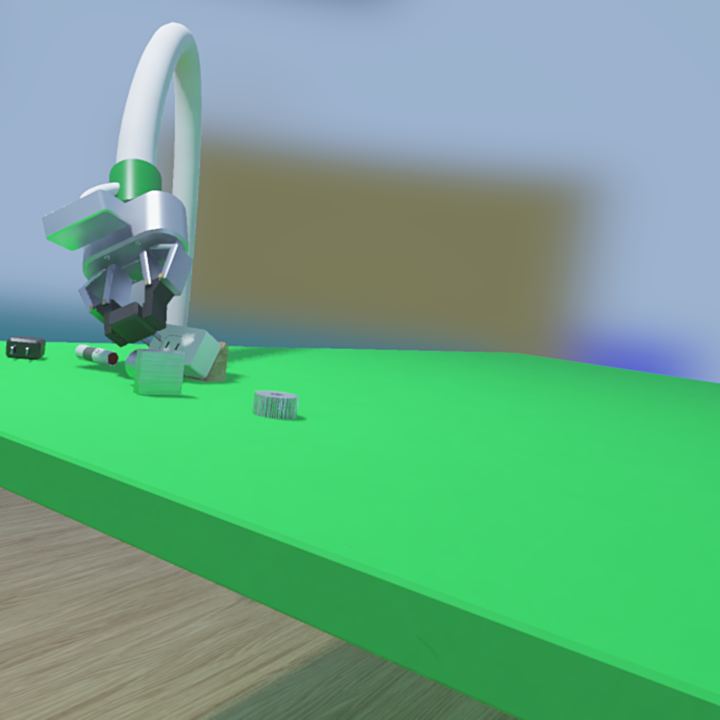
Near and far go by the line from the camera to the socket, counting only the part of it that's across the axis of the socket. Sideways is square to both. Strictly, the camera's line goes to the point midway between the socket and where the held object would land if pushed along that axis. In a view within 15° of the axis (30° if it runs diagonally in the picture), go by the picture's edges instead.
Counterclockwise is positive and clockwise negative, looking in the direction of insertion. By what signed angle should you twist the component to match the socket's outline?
-34°

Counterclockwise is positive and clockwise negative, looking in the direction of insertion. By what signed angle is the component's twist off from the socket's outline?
+34°

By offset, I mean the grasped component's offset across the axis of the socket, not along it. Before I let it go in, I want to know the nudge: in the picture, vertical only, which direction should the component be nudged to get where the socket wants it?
Up

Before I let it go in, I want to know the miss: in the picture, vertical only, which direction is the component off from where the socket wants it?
Down

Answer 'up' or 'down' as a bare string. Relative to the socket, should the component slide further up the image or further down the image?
up

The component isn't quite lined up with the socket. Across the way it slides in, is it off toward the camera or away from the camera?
away
